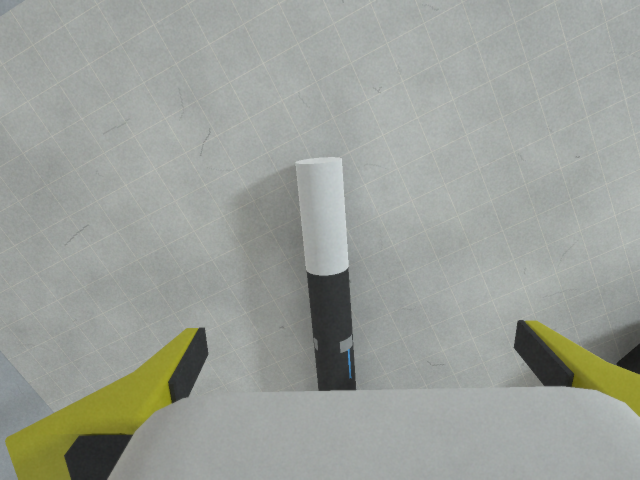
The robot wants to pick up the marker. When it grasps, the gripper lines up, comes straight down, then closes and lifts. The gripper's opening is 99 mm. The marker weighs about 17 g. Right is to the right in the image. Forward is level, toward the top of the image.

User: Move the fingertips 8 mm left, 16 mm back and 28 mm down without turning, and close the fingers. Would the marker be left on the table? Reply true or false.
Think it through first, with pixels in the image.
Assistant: Open fingertips: (209, 336) and (455, 330)
Their height above the table: 8 mm
Way in: clear.
The fingers overlap it by 8 mm from their tips.
Width at the pads: 15 mm
Once gripped, the pads press on it about 5° from head-on.
Weight: about 17 g
Center of mass: (332, 335), 1 mm horizontally from the middle of where it's gripped
The pads can hold that.
Answer: false
